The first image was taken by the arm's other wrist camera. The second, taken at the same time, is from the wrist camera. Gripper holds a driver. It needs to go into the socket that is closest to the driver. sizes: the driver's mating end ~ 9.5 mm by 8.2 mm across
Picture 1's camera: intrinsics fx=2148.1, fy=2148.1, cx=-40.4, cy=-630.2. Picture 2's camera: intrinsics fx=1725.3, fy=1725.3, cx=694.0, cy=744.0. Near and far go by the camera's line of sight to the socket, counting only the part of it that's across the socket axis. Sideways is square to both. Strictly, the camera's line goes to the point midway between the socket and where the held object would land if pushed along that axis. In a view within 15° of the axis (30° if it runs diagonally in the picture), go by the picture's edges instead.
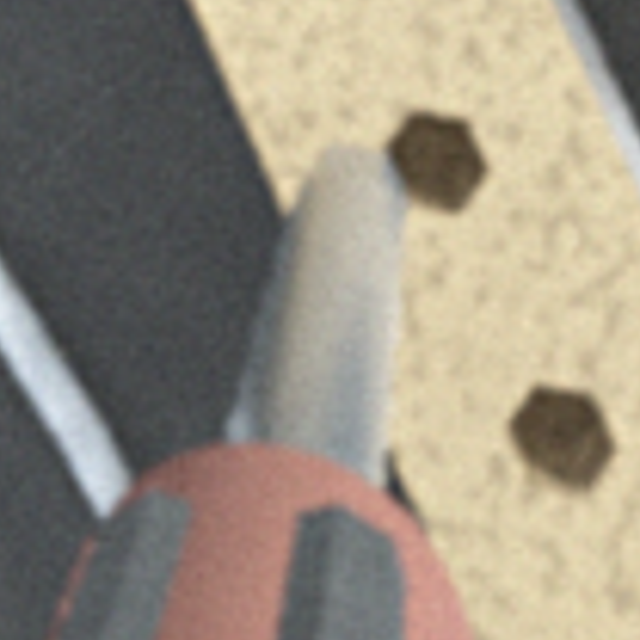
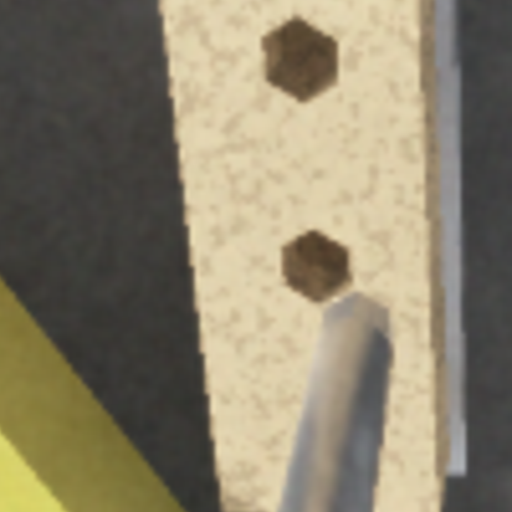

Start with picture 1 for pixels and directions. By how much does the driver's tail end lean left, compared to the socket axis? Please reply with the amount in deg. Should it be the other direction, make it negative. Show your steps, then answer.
Leading end at (353, 192)
50 mm back along its center line: (314, 404)
If it were straight, that would be at (356, 384)
The difference has a component of 42.9 px left
At about 15.66 px/mm, that's 42.9 / 15.66 = 2.7 mm
Its tail end leans asin(2.7 / 50) = 3° that way, so its leading end points right
So: 3

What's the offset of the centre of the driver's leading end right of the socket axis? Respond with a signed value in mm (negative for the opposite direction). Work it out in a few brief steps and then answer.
Leading end at (353, 192), socket at (434, 162)
Gap along the axis ≈ 11.8 mm
Pushed straight in, it lands at (352, 160)
Its miss has a component of 82.3 px left
Scale that way ≈ 11.02 px/mm
Offset = 82.3 / 11.02 = 7.5 mm
So: -7.5

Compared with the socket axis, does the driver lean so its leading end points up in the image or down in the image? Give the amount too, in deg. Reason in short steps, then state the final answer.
Leading end at (353, 192)
50 mm back along its center line: (314, 404)
If it were straight, that would be at (356, 384)
The difference has a component of 22.4 px down in the image
At about 16.21 px/mm, that's 22.4 / 16.21 = 1.4 mm
Its tail end leans asin(1.4 / 50) = 2° that way, so its leading end points up in the image
So: up, 2°
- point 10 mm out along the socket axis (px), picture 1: (439, 189)
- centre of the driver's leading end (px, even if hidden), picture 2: (359, 324)
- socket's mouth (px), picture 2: (316, 267)
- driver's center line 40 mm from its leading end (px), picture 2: (334, 466)
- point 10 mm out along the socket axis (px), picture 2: (304, 295)
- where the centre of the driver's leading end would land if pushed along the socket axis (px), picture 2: (371, 290)

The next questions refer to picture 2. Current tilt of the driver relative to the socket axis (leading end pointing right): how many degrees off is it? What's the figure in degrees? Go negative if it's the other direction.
-3
